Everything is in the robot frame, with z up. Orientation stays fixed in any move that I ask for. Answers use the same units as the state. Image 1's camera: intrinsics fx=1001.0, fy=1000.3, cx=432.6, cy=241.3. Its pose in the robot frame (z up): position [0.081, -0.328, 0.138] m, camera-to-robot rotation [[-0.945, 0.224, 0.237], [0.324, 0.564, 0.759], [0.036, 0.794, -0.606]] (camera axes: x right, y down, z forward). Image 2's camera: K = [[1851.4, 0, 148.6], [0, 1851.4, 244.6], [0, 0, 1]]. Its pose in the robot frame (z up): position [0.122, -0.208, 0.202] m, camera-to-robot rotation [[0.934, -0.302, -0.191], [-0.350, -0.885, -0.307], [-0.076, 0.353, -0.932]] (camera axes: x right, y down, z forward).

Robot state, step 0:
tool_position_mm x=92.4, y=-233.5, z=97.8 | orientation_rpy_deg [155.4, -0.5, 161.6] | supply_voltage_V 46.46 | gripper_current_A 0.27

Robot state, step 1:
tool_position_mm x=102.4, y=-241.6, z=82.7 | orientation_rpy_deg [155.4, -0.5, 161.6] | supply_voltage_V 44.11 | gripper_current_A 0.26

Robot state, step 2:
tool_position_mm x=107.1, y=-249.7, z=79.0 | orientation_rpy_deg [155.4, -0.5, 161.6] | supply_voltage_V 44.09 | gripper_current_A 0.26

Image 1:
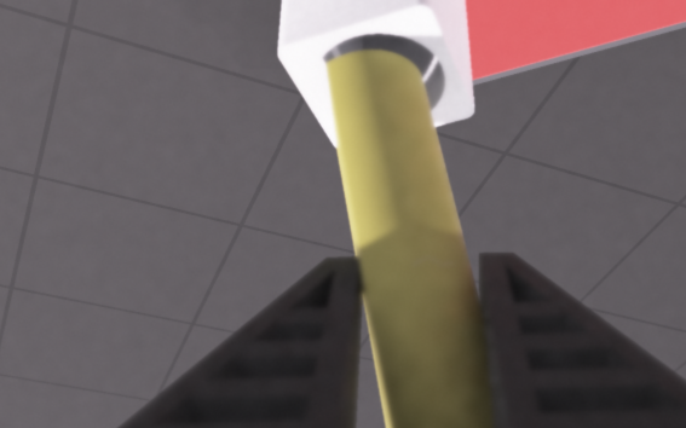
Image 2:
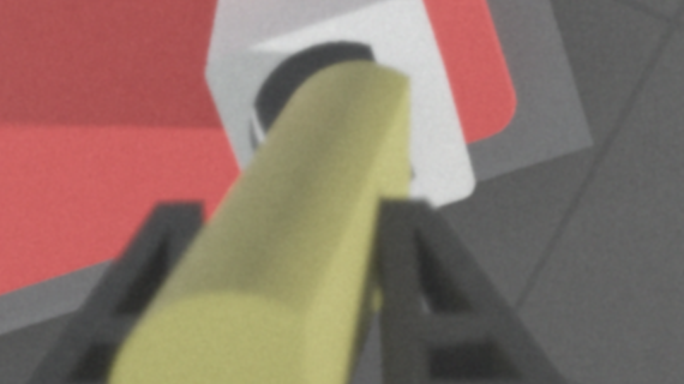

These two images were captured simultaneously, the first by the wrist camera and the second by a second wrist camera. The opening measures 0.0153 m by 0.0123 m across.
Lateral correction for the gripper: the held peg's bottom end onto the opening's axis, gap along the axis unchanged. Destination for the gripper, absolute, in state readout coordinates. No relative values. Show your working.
Now at x=107.1, y=-249.7, z=79.0
Move by x=-1.5, y=1.1, z=0.0
x: 107.1 - 1.5 = 105.6
y: -249.7 + 1.1 = -248.6
z: 79.0 + 0.0 = 79.0
Final answer: x=105.6, y=-248.6, z=79.0
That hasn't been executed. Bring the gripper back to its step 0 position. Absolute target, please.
x=92.4, y=-233.5, z=97.8
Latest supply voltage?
44.09 V
